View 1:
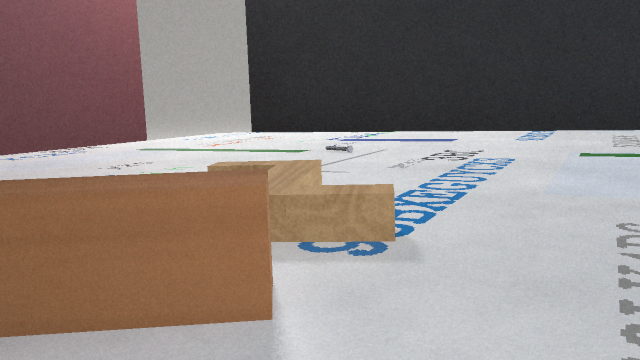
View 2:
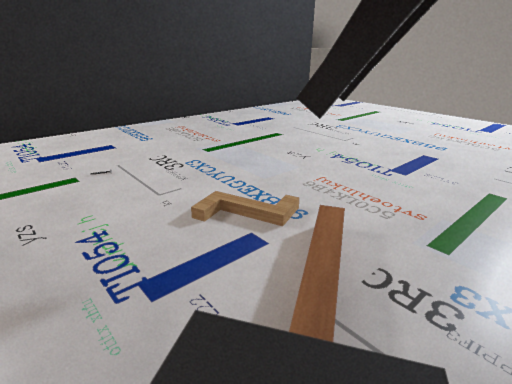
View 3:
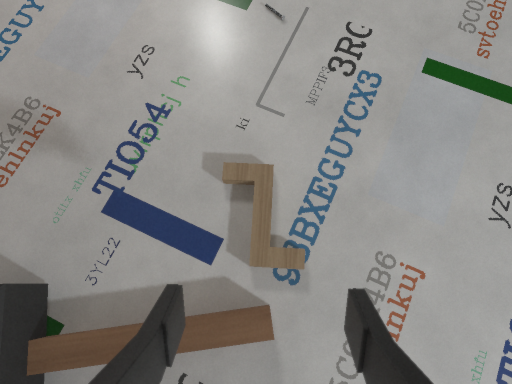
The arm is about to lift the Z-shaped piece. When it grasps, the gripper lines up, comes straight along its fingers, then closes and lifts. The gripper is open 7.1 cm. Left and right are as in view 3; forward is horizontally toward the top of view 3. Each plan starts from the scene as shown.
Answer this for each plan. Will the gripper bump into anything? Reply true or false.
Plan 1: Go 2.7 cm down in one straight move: false
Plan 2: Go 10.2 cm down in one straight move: true
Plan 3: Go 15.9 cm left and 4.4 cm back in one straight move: false
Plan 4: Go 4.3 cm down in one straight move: false
